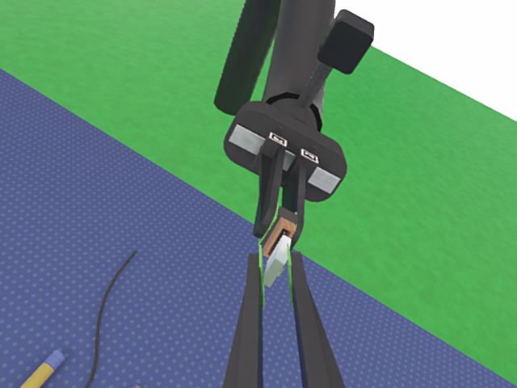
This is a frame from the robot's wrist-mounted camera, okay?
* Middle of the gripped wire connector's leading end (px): (279, 250)
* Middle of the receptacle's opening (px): (279, 243)

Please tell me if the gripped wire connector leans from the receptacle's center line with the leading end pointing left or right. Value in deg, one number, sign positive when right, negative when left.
7
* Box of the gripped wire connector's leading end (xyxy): [267, 234, 291, 265]
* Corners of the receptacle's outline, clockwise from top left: (282, 227), (291, 231), (275, 258), (267, 254)
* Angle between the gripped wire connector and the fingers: 11°
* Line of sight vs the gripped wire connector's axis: 25°
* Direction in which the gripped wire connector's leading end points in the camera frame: [0.15, -0.27, 0.95]

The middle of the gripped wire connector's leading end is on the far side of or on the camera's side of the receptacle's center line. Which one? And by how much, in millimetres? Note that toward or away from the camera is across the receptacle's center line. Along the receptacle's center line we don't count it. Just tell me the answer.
0 mm
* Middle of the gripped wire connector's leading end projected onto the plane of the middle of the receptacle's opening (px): (278, 243)

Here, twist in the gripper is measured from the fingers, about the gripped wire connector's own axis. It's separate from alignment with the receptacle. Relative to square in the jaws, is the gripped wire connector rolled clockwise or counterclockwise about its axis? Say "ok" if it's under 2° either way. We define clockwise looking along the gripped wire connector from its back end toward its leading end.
Clockwise
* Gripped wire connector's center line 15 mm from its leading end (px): (276, 263)
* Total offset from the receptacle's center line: 0 mm
